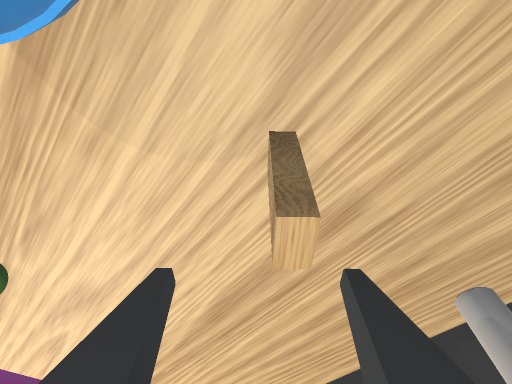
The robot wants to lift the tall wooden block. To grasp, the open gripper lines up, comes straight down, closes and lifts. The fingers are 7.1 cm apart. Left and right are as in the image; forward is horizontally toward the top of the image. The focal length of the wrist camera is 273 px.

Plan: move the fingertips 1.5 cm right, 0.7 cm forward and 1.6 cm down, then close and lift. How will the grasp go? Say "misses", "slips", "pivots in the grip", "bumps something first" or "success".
success

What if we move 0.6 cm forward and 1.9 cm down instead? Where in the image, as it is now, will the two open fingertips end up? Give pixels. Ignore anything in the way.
(182, 234) and (333, 234)
